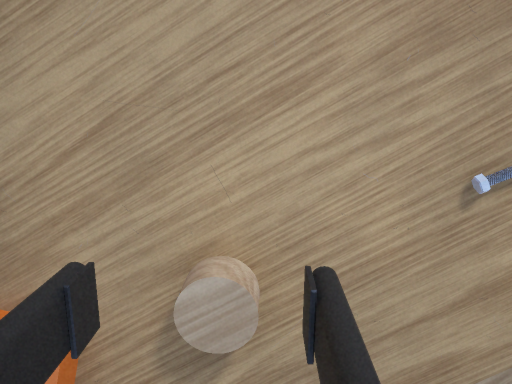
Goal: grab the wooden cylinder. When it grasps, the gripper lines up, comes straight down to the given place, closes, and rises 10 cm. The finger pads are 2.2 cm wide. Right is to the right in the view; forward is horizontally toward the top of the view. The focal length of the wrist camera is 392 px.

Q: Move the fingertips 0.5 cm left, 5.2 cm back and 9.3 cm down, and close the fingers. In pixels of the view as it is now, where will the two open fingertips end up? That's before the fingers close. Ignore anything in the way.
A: (165, 298) and (276, 300)

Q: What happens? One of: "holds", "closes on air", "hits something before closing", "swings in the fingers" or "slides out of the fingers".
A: holds

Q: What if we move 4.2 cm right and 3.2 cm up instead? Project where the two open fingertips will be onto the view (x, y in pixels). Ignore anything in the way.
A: (220, 364) and (502, 370)
